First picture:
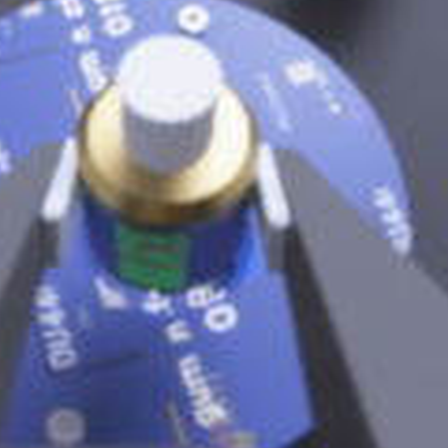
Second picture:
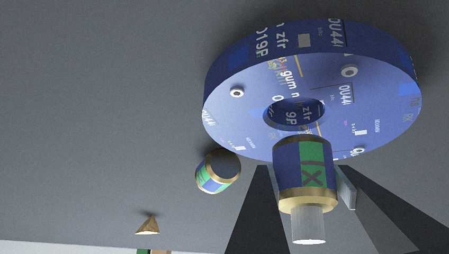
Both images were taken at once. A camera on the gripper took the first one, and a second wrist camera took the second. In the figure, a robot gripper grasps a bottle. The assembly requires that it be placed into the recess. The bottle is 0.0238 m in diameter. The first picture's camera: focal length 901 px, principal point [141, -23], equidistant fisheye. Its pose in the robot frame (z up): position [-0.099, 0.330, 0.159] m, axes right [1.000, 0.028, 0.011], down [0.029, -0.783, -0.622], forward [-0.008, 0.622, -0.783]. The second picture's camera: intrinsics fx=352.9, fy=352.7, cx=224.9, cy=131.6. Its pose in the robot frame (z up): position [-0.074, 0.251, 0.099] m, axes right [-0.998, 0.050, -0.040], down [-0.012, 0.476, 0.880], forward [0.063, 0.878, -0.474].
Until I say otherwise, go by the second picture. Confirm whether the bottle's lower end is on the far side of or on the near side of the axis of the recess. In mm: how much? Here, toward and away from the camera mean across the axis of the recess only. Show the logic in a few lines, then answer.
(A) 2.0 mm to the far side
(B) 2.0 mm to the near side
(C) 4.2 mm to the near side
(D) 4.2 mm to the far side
The second picture: leading end at [300, 143], recess at [295, 115]
The first picture: leading end at [165, 226], recess at [166, 238]
Let g be the gap along the axis, d the offset away from the second picture's camera, and s the offset to the right in the second picture
s ≈ 1.3 mm
In the second picture it looks 11.7 mm out along the axis: 0.86 g + 0.51 d = 11.7
In the first picture it looks 1.9 mm out along the axis: 0.37 g + 0.9 d - 0.21 s = 1.9
Solving: g = 16.1 mm, d = -4.2 mm
Answer: C
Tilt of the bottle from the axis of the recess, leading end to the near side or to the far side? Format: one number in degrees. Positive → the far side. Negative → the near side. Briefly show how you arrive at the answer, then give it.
Leading end at [300, 143]
30 mm back along its center line: [306, 216]
If it were straight, that would be at [305, 215]
The difference has a component of 1.3 px to the far side
At about 0.71 px/mm, that's 1.3 / 0.71 = 1.8 mm
Its back end leans asin(1.8 / 30) = 3° that way, so its leading end points to the near side
Answer: -3
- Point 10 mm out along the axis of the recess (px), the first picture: [168, 215]
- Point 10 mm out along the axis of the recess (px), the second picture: [297, 135]
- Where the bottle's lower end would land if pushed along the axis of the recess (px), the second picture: [298, 110]
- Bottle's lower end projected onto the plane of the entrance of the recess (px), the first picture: [162, 263]
